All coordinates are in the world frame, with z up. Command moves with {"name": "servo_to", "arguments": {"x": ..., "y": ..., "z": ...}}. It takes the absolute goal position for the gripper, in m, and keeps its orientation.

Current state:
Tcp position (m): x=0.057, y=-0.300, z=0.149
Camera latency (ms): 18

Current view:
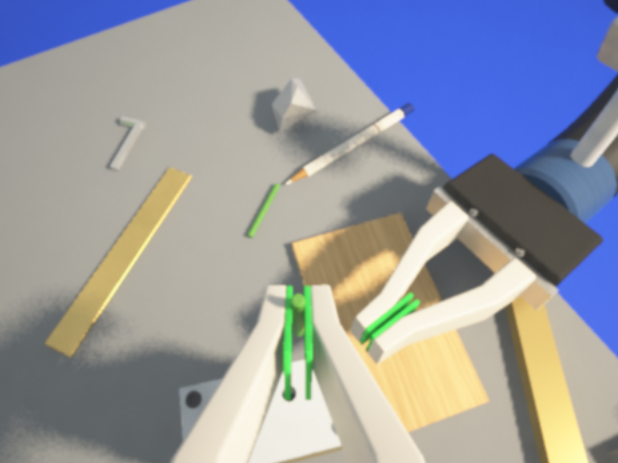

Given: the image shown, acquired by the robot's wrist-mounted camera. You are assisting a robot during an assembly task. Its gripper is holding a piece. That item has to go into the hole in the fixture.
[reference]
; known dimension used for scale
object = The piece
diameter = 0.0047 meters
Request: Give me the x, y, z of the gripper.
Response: x=0.057, y=-0.300, z=0.149
